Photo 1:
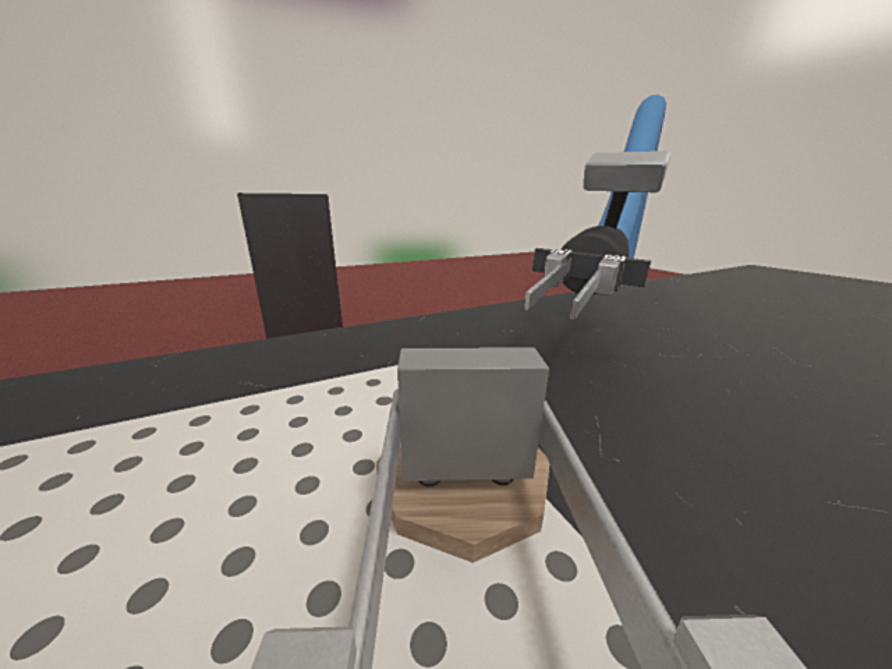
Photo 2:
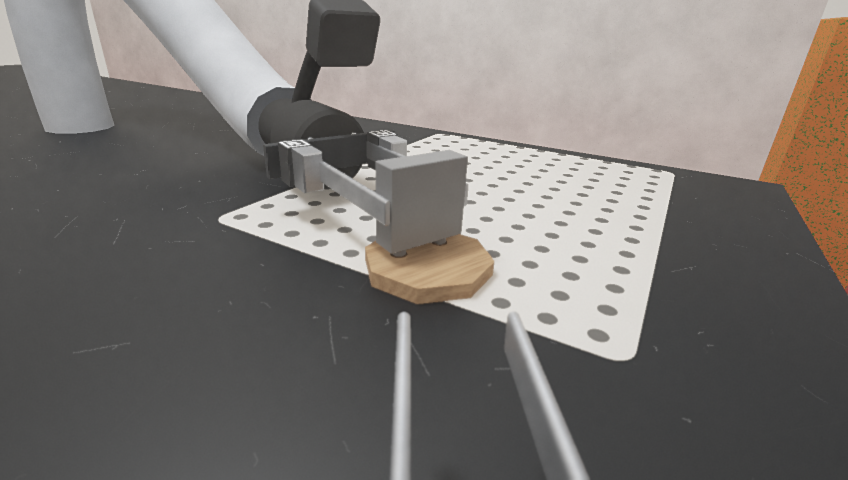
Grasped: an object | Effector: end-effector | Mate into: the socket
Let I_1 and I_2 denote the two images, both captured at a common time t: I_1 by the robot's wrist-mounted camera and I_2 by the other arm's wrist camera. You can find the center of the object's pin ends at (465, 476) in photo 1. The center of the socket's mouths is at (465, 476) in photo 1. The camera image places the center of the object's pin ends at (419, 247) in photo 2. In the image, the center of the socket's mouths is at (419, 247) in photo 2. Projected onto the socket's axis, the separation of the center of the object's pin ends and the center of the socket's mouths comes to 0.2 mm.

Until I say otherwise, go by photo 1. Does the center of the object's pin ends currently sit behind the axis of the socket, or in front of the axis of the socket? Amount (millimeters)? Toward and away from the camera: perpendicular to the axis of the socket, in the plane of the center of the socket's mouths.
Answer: 0.0 mm
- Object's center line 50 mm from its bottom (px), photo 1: (470, 367)
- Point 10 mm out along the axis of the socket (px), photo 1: (466, 457)
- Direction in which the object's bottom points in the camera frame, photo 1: [-0.01, 0.93, 0.37]
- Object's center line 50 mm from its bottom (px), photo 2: (422, 165)
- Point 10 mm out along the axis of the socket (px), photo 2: (420, 232)
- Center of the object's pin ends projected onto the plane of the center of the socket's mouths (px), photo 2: (419, 247)
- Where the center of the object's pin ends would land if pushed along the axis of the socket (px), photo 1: (465, 476)
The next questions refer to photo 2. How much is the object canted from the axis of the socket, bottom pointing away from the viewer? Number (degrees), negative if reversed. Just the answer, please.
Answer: 0
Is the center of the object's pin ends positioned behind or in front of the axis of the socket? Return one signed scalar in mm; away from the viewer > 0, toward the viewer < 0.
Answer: 0.0
